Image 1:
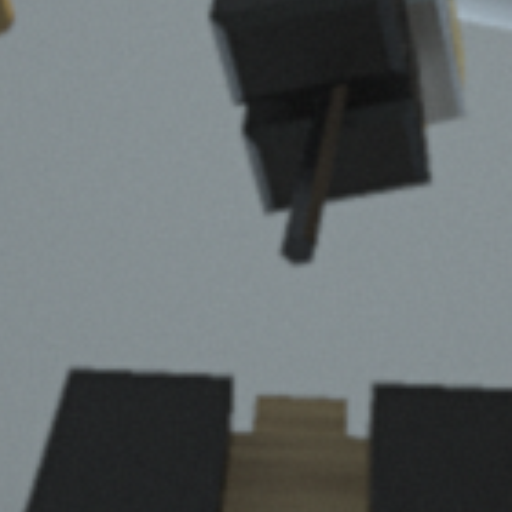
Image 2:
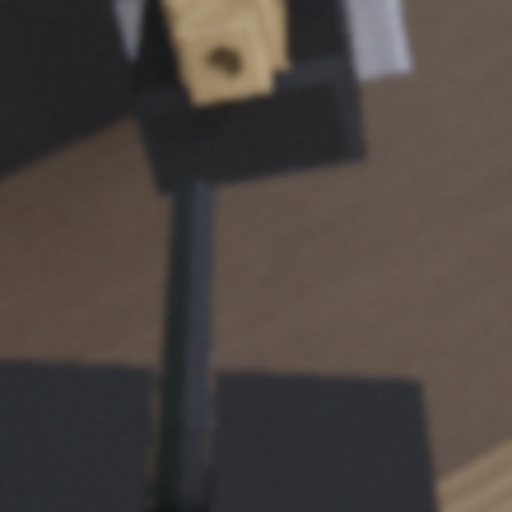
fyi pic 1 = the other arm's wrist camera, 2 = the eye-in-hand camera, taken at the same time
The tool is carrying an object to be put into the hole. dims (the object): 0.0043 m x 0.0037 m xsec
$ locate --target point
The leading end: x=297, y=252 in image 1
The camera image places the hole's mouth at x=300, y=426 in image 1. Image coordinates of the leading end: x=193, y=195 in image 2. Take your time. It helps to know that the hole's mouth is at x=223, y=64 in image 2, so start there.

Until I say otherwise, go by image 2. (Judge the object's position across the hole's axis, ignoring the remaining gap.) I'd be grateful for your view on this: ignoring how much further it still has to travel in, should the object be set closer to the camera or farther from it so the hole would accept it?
farther
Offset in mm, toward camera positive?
0.8 mm
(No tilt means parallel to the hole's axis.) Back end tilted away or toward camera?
away
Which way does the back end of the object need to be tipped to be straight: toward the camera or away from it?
The back end needs to be tipped toward the camera.
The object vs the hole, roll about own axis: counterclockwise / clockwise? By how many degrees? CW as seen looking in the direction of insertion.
Clockwise, 18.0 degrees
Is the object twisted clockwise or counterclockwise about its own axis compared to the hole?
Clockwise
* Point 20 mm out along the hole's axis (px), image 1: x=307, y=295
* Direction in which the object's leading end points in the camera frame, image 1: [-0.07, 0.42, -0.90]
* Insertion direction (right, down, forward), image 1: [0.01, 0.41, -0.91]
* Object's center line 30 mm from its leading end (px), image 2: x=179, y=463
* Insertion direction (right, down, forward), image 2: [0.01, -0.42, 0.91]
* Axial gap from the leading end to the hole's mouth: 25.1 mm
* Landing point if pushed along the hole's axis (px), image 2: x=201, y=56
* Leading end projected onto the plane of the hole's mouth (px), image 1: x=286, y=409
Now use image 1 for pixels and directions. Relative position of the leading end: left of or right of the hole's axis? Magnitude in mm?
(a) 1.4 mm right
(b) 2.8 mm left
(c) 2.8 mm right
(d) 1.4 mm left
d
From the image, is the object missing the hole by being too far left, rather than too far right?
Yes
